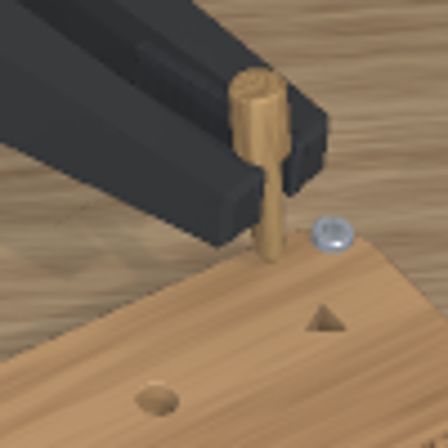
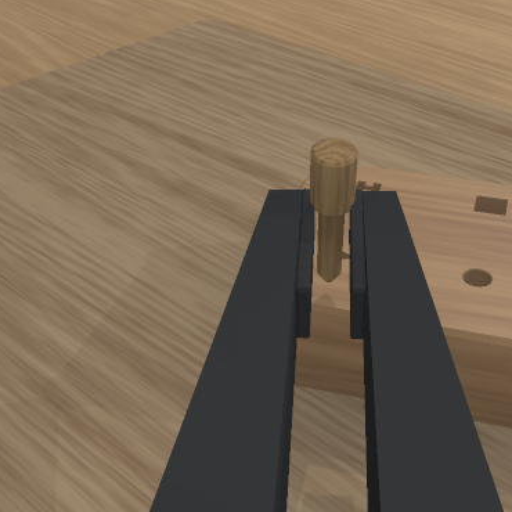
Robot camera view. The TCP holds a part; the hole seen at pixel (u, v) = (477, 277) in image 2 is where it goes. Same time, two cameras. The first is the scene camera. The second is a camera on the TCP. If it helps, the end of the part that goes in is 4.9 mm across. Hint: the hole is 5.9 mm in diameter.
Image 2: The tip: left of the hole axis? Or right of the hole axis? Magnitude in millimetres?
Left, 29.7 mm
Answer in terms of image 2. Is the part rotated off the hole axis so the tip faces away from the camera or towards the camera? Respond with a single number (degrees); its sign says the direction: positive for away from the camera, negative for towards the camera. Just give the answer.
10
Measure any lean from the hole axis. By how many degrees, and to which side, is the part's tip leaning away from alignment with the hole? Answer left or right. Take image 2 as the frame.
2 degrees, left
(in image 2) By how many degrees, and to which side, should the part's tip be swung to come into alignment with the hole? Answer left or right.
2 degrees, right
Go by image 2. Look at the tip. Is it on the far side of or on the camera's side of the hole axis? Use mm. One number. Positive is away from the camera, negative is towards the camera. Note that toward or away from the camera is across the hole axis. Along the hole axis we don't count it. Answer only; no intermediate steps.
-8.3
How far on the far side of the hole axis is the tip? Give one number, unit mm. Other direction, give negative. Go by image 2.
-8.3
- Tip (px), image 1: (270, 261)
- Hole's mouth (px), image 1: (157, 399)
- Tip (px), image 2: (328, 280)
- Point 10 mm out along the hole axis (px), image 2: (483, 236)
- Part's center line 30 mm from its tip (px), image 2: (333, 161)
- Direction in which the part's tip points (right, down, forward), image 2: [-0.01, 0.69, 0.72]
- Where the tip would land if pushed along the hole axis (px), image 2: (328, 289)
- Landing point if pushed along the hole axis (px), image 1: (269, 272)
